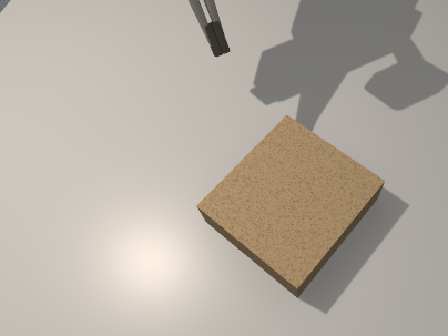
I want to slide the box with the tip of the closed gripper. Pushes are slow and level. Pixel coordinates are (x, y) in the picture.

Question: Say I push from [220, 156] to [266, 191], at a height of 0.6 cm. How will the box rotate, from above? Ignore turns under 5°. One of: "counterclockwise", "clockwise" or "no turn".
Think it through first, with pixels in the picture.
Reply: In the picture, it goes mostly right.
The center of mass is at [291, 202]. Projected to the push's height, it's at [292, 207].
The push's line passes through the center of mass.
Pushing right, through the center of mass, slides it with almost no turn.
Answer: no turn
